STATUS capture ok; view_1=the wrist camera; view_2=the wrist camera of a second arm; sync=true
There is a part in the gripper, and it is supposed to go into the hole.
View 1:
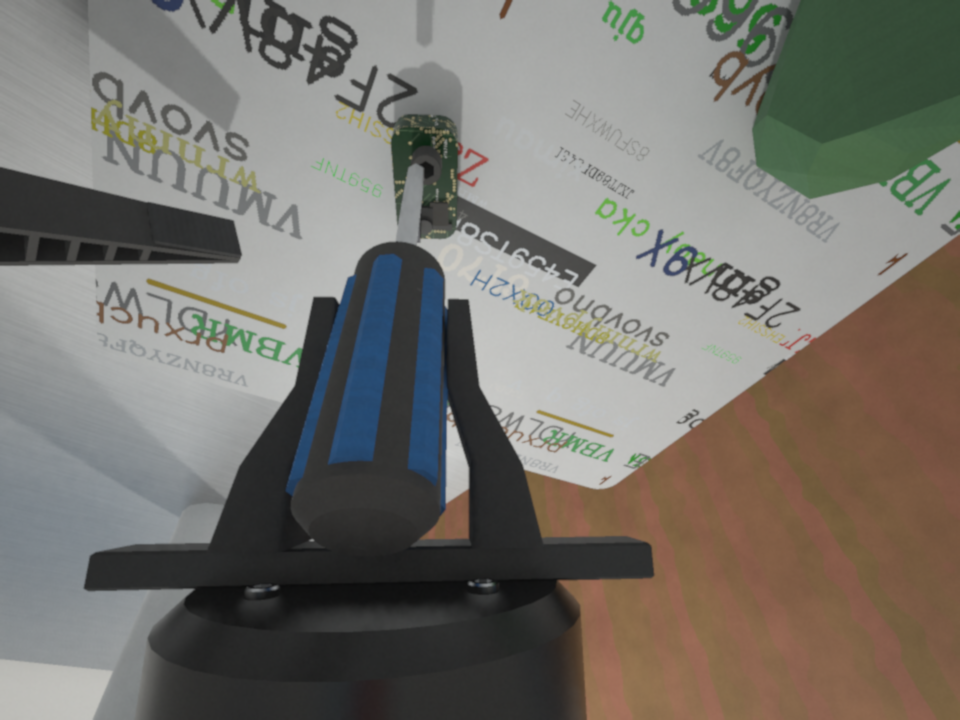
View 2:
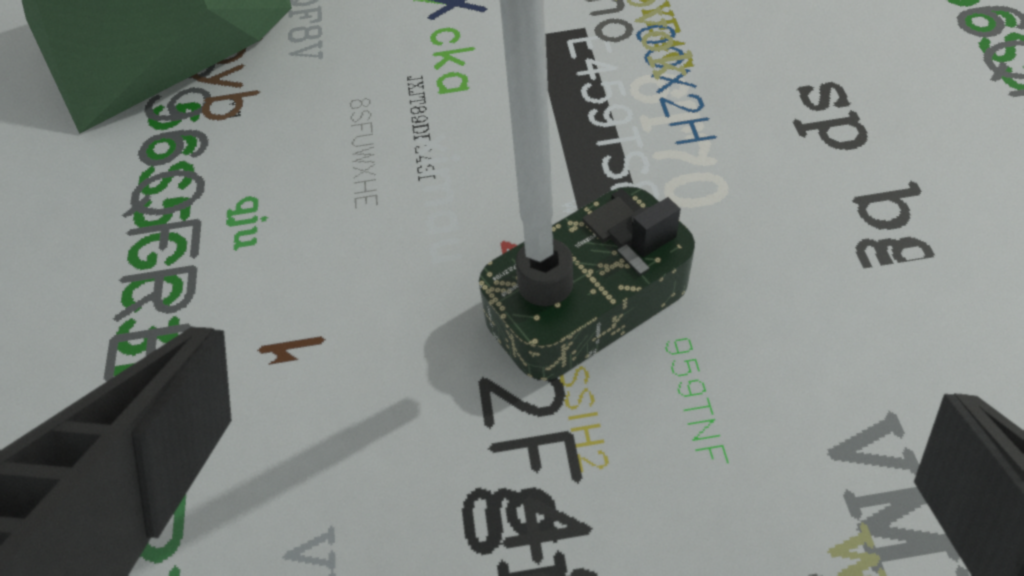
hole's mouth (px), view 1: (425, 170)
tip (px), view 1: (416, 171)
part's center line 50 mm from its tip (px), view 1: (404, 253)
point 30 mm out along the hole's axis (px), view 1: (421, 211)
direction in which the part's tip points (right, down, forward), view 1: [-0.04, -0.70, 0.71]
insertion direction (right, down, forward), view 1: [-0.04, -0.70, 0.71]
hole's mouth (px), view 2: (544, 259)
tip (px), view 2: (538, 250)
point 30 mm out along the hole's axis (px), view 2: (537, 146)
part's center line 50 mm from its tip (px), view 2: (522, 13)
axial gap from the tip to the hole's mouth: 8 mm
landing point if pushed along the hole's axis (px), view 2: (540, 275)
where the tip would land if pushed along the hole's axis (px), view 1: (417, 162)
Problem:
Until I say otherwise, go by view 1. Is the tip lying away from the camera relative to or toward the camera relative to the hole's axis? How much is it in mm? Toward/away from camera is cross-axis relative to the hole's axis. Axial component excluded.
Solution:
toward, 2 mm
